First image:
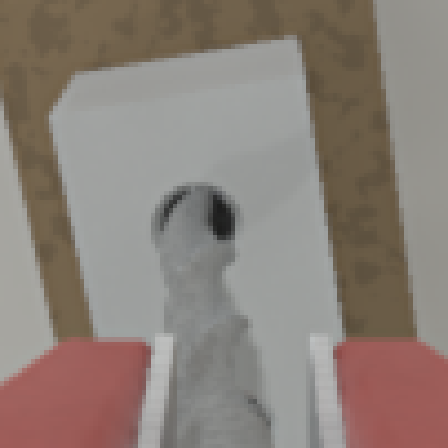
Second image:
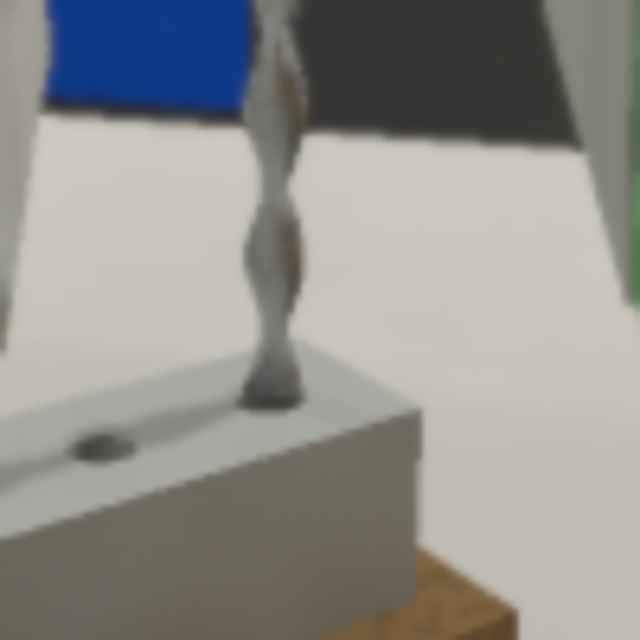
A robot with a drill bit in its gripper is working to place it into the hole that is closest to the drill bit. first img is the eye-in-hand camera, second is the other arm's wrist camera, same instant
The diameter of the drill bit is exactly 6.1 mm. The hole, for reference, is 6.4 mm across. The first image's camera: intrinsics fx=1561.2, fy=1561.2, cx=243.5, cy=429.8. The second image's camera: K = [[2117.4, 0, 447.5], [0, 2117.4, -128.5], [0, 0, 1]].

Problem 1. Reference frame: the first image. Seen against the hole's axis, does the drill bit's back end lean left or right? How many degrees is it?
4.0° right
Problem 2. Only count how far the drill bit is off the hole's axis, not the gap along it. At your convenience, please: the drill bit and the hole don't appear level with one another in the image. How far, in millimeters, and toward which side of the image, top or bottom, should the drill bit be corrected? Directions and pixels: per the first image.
Toward the bottom, 1 mm
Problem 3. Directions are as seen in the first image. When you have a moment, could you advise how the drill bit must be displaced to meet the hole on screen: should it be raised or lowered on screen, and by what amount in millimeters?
Lowered, 1 mm
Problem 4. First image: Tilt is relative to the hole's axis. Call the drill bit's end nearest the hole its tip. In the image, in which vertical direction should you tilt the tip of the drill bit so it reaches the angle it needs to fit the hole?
Down
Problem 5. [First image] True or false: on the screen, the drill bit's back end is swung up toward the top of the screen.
False
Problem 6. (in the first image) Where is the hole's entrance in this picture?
[197, 229]
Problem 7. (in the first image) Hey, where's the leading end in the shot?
[194, 220]
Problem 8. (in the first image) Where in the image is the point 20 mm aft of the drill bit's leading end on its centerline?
[204, 305]
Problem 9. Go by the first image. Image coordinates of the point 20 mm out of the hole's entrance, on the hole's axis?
[188, 301]
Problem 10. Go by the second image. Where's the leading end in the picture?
[272, 391]
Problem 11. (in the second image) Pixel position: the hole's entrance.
[266, 396]
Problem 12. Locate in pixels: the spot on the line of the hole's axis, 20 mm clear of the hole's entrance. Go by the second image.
[271, 202]
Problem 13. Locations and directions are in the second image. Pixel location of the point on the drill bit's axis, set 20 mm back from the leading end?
[274, 204]
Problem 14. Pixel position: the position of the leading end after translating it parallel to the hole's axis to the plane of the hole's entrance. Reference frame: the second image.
[272, 394]
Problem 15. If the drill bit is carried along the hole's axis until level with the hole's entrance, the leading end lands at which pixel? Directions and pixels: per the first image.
[194, 219]
